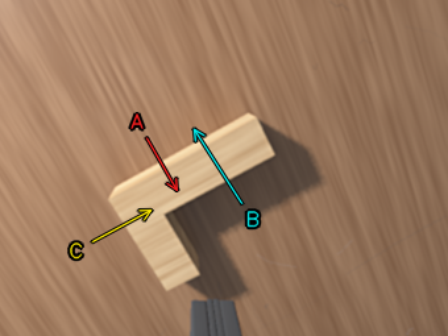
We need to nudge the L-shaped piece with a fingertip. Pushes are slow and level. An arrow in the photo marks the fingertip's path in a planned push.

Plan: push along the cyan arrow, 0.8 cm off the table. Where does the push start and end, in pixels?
From (242, 203) to (194, 129)

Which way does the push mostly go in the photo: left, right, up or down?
up

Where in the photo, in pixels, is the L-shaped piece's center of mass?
(181, 196)

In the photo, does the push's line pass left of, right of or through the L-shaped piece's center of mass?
Right of it

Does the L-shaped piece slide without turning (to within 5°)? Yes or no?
No
